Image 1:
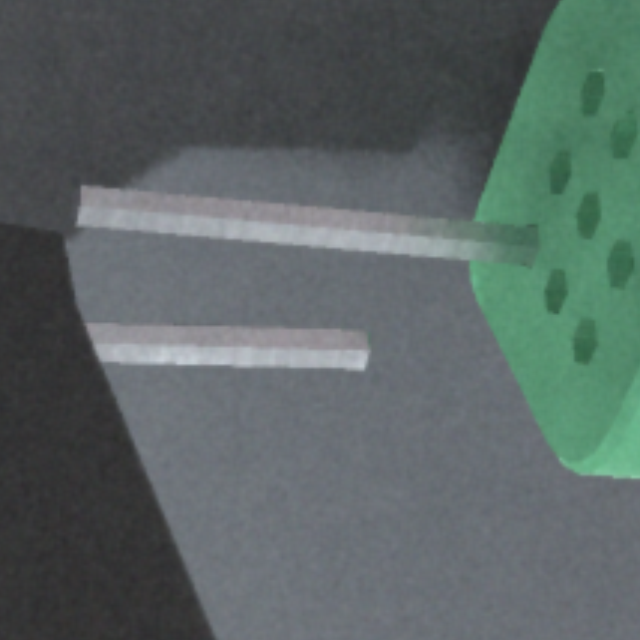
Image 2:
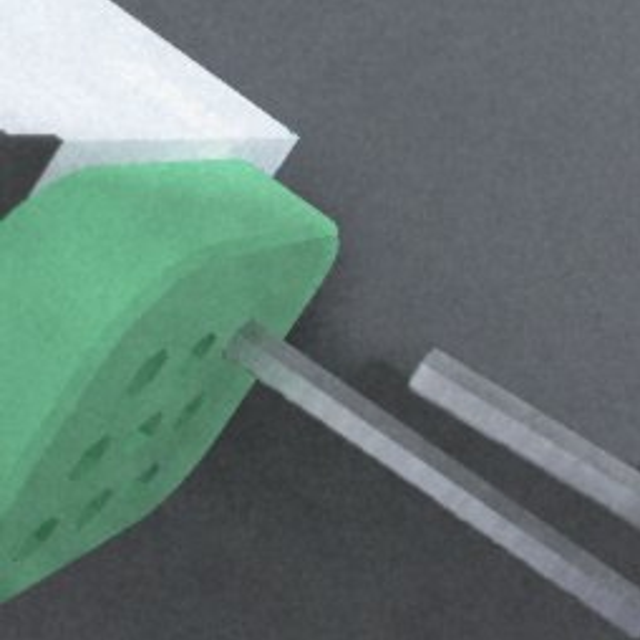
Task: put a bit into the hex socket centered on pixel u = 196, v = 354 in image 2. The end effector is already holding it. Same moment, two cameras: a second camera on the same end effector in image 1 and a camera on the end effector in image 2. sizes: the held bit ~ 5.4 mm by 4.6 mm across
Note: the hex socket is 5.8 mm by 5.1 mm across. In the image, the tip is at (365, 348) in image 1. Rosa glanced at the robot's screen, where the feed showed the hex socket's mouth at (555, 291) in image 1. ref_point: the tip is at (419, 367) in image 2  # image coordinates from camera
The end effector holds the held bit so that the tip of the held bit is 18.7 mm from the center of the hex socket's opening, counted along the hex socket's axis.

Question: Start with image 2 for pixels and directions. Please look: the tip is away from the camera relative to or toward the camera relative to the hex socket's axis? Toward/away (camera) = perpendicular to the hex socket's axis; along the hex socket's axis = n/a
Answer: toward
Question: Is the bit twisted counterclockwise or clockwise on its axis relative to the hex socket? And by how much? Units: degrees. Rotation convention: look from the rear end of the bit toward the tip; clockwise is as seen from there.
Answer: counterclockwise, 2°
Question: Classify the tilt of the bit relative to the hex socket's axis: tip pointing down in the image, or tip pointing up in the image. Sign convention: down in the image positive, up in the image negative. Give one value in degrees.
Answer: 4
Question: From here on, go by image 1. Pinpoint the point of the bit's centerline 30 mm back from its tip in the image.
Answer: (116, 342)
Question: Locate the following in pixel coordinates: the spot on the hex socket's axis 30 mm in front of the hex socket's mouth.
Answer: (299, 268)
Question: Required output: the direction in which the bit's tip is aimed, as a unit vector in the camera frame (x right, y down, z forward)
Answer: [1.00, 0.03, 0.01]
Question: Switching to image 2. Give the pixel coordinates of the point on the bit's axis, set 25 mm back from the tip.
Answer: (625, 492)
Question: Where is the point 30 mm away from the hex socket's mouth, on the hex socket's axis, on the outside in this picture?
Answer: (441, 522)
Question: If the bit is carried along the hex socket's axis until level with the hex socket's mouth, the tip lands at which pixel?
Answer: (266, 259)
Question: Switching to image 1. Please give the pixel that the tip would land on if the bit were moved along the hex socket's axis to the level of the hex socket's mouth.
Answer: (516, 361)
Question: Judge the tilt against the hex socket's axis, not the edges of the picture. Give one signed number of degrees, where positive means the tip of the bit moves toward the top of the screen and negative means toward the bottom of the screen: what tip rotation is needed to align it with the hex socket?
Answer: -3
